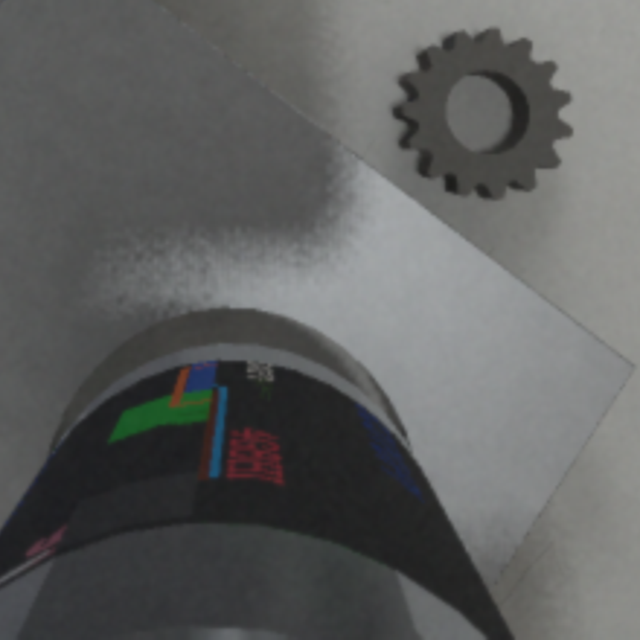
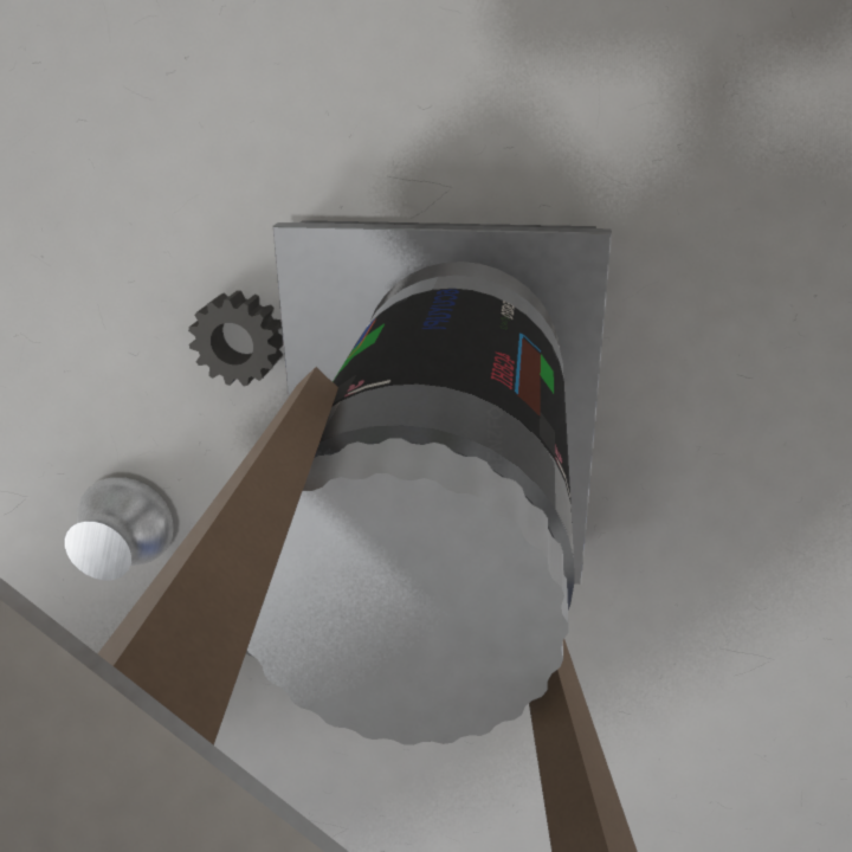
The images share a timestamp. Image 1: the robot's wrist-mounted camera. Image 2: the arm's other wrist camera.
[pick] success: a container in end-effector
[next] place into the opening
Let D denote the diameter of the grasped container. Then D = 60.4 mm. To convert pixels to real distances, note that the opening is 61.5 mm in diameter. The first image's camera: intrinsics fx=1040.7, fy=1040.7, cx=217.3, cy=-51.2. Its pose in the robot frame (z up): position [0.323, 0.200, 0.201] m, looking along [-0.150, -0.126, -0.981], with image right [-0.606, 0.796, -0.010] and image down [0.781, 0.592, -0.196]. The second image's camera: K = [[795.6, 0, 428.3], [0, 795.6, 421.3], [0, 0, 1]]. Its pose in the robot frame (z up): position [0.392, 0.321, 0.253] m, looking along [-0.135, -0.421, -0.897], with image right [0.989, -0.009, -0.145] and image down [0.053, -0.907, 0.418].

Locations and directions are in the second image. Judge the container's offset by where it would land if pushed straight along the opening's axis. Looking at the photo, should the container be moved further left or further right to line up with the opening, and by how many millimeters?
Further left, 0.9 mm
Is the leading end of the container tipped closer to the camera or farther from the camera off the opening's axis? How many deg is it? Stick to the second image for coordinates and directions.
Closer, 1 degree
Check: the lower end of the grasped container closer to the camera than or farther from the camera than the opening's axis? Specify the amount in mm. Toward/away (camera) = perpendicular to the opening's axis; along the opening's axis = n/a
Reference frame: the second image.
Closer, 1.8 mm
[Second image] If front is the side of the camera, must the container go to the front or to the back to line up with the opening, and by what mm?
To the back, 1.8 mm.
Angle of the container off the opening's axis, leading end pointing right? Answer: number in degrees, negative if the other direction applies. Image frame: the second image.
-1
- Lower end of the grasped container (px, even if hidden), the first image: [233, 562]
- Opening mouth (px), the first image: [230, 508]
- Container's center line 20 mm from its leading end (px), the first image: [231, 623]
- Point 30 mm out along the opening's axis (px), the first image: [231, 583]
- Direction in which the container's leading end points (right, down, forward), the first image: [0.03, 0.19, 0.98]
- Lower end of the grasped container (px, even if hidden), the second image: [458, 374]
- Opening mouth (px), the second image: [460, 359]
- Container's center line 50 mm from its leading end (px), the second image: [438, 454]
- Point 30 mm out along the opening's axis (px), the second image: [449, 396]
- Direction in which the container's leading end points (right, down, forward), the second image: [0.13, -0.43, 0.89]
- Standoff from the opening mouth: 17.1 mm
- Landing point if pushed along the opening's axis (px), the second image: [465, 354]
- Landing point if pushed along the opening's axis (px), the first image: [233, 521]
